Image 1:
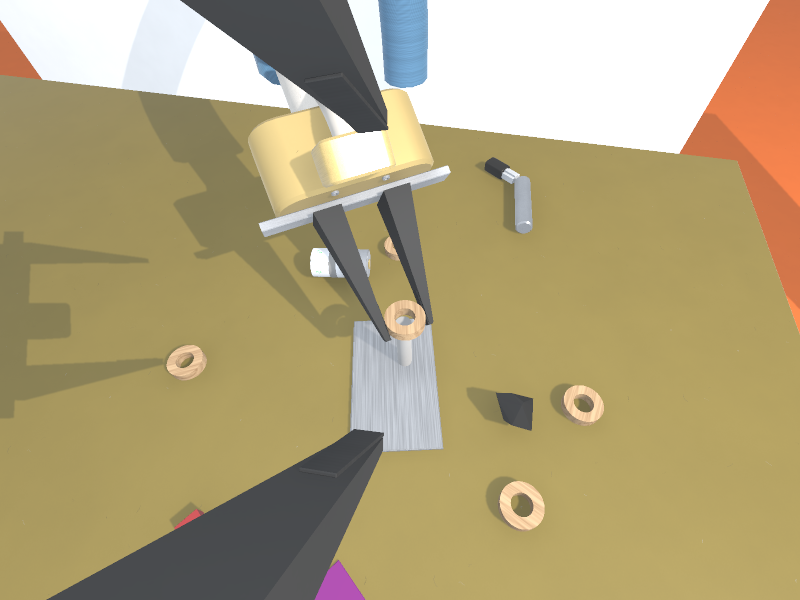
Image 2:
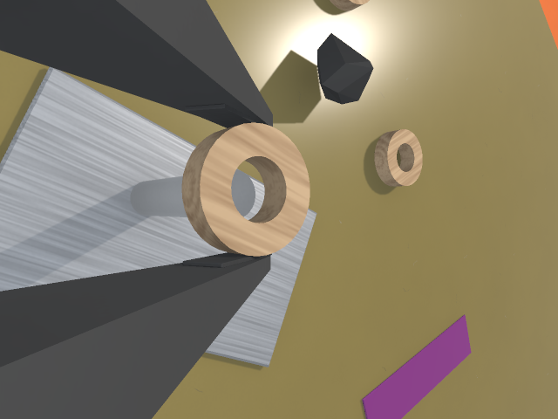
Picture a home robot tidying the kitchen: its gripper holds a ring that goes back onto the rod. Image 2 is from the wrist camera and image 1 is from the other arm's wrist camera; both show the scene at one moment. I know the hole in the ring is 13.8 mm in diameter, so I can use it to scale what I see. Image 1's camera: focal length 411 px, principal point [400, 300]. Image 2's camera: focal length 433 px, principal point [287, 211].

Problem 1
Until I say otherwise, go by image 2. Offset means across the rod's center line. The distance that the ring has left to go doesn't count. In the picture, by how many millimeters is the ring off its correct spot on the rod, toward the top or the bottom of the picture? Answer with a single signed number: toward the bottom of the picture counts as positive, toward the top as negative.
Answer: -1 mm

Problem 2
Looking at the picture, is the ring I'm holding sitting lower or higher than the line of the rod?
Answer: higher

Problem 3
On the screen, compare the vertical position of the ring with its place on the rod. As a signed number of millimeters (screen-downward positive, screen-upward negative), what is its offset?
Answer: -1 mm

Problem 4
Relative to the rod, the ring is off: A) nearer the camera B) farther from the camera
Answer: B

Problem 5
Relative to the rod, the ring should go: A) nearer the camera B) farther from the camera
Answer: A

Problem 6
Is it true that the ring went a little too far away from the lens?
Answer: Yes
